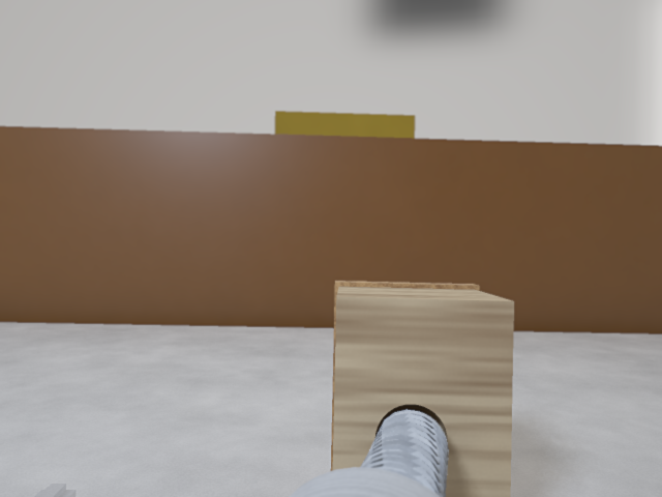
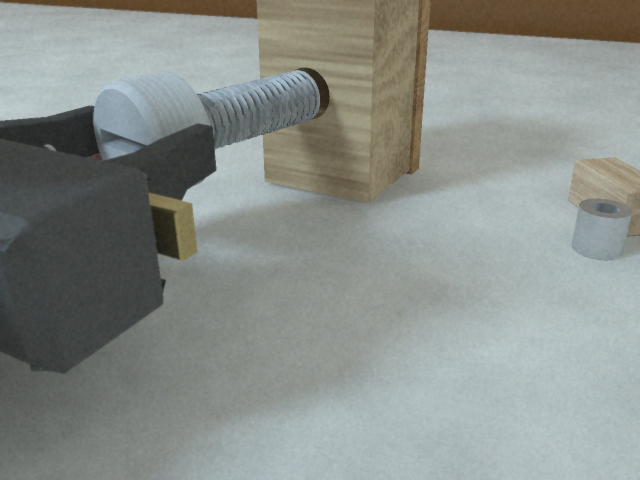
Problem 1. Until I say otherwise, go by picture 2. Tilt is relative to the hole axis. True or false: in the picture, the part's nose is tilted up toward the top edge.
False

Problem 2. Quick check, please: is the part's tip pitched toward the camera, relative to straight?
Yes

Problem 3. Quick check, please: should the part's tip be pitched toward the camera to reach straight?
No
